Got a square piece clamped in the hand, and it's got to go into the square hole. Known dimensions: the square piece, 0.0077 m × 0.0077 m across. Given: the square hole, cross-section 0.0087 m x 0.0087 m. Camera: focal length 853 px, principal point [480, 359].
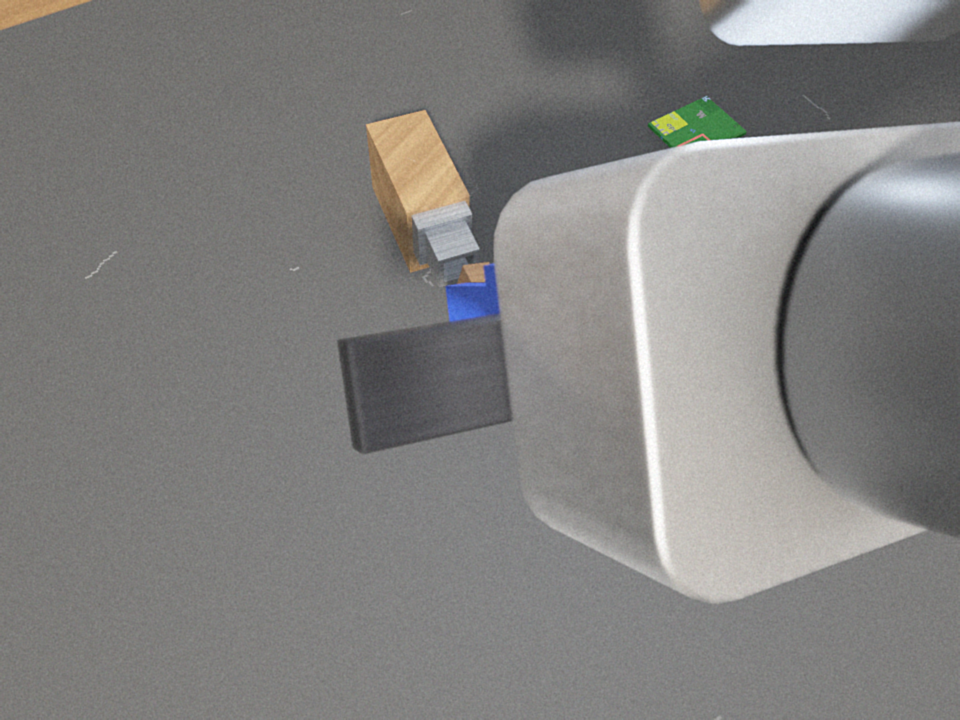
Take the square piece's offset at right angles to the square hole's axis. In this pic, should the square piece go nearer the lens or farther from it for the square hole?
Farther
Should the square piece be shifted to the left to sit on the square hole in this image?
Yes
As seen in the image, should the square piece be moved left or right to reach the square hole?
Left
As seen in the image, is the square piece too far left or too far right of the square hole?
Too far right
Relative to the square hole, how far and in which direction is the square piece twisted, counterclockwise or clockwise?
It's twisted 13° clockwise.
